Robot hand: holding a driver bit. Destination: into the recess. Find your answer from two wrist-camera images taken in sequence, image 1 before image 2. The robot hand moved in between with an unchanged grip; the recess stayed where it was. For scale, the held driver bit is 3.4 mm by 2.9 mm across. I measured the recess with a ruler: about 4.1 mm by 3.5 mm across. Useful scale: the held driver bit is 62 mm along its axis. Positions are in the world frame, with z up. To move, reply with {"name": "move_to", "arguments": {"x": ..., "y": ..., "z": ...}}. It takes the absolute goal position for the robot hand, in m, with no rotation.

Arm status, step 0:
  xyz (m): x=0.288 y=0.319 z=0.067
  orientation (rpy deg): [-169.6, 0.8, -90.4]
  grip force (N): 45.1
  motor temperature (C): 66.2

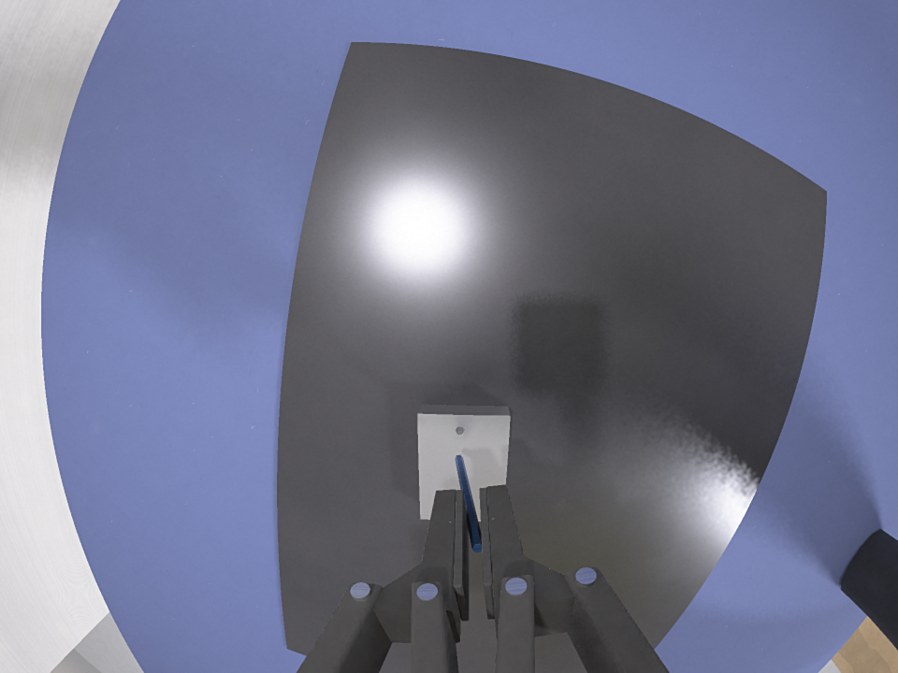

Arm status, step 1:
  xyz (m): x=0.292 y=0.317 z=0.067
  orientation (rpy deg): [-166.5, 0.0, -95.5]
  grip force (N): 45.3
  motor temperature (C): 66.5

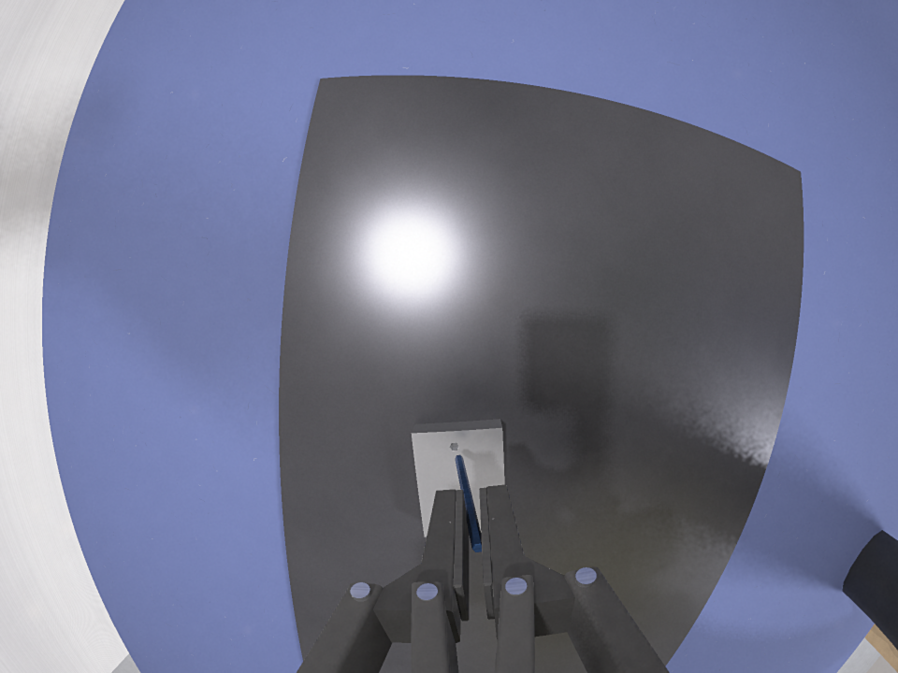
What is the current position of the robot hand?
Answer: x=0.292 y=0.317 z=0.067

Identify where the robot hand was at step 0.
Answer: x=0.288 y=0.319 z=0.067
